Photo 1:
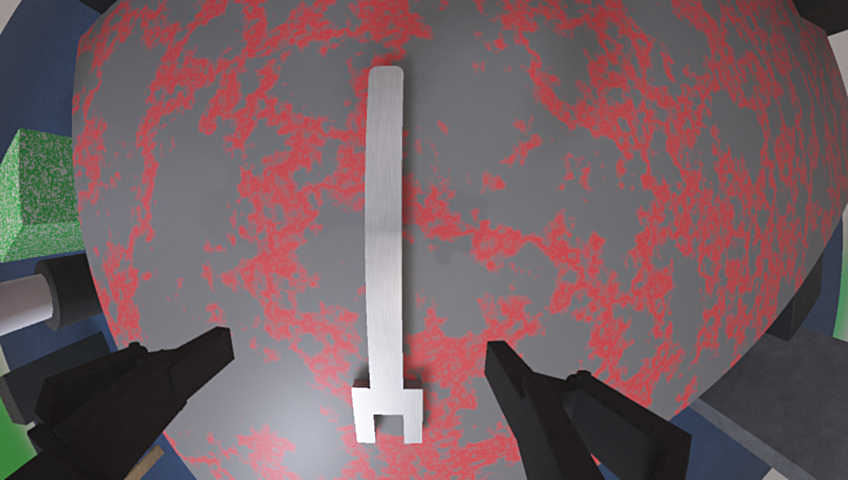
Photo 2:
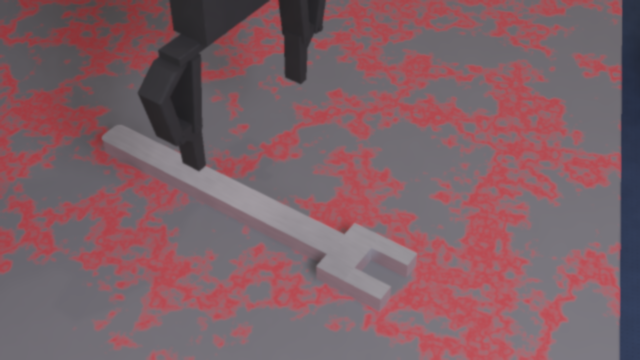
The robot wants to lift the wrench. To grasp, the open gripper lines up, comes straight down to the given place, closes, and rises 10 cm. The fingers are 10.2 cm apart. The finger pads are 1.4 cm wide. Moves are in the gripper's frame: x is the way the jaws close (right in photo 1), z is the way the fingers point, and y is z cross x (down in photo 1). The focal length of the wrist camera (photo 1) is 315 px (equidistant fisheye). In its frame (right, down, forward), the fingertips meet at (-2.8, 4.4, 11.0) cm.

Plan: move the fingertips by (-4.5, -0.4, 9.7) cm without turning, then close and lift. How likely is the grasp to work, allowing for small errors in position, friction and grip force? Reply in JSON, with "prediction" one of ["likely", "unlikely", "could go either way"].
{"prediction": "unlikely"}

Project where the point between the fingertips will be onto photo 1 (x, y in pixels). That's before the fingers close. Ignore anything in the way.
(311, 284)
